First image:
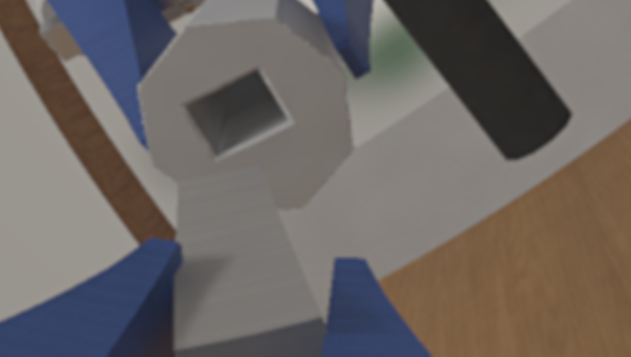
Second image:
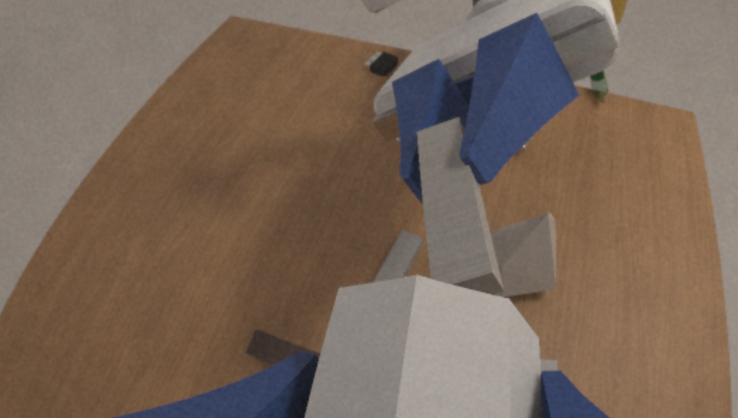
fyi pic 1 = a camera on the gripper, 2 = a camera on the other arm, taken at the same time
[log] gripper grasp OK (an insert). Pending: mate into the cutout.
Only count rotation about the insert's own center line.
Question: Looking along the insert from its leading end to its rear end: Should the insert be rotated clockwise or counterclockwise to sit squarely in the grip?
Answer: Counterclockwise

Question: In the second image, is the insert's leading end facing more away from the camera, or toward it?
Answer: Toward

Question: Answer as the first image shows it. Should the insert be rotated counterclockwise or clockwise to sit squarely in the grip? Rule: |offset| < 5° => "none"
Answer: Clockwise

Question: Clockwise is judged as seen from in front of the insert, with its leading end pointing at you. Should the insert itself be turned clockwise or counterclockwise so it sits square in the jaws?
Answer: Counterclockwise

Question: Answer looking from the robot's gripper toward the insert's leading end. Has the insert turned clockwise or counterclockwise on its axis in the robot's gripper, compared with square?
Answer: Counterclockwise
